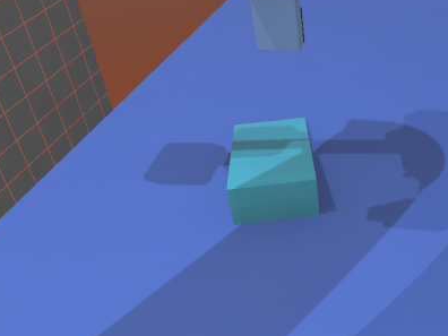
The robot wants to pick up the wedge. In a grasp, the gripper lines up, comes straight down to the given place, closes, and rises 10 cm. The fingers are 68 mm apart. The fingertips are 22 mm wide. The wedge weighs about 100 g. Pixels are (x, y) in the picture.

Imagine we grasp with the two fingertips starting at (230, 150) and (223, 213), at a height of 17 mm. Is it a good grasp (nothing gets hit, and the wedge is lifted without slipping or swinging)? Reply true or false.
false
